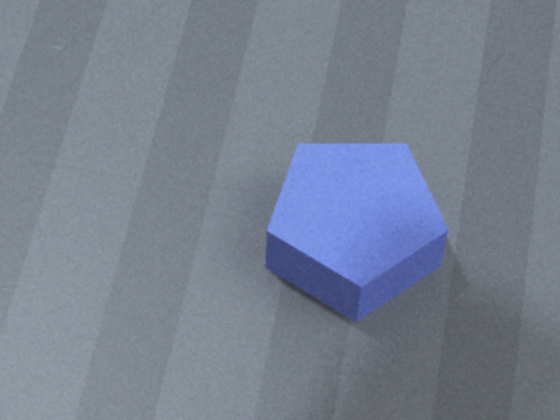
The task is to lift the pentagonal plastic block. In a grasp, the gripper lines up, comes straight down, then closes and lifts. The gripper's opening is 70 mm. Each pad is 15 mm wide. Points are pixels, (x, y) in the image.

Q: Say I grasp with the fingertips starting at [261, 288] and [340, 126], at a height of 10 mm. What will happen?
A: It's held firmly, and lifts cleanly.
